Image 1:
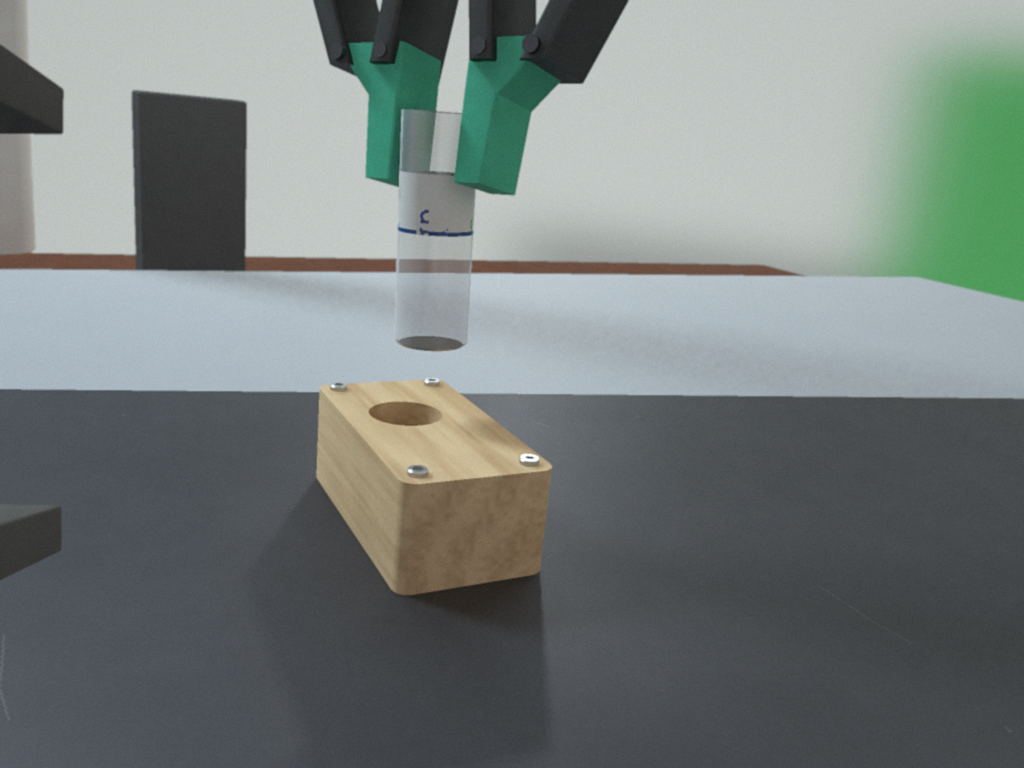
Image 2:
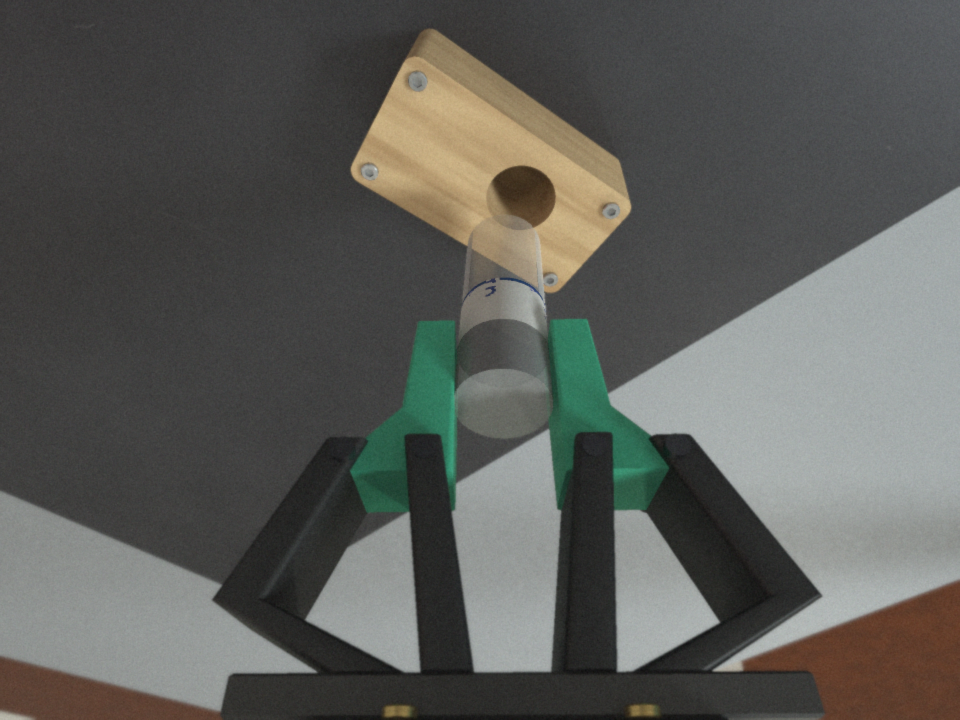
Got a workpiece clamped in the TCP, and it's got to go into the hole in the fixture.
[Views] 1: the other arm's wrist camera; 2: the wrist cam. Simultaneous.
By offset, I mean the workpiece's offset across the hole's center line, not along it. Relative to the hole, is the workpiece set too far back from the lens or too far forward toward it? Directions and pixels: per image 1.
Too far back from the lens, 1 mm.
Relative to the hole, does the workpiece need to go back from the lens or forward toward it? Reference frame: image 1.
Forward toward the lens, 1 mm.
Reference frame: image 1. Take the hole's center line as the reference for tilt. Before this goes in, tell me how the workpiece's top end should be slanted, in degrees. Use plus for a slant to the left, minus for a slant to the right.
-2°
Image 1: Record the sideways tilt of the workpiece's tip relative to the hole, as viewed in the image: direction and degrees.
Right, 2°
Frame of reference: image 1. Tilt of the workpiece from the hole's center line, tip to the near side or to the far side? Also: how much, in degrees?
1 degree to the near side
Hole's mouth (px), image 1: (405, 413)
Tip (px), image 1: (430, 343)
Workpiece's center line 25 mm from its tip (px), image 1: (434, 256)
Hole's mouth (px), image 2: (520, 199)
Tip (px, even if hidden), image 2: (503, 245)
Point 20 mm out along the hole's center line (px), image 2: (519, 231)
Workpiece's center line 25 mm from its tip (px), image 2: (503, 296)
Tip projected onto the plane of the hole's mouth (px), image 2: (506, 210)
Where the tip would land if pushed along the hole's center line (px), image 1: (425, 413)
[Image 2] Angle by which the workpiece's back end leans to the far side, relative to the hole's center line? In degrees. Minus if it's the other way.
0
